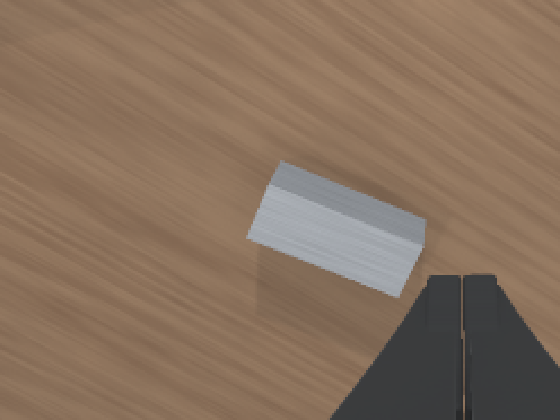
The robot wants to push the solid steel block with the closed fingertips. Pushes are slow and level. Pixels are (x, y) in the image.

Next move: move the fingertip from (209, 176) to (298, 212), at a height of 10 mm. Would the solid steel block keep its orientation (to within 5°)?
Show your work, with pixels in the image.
In the image, it goes mostly right.
The center of mass is at (338, 228).
The push's line passes through the center of mass.
Pushing right, through the center of mass, slides it with almost no turn.
Answer: Yes
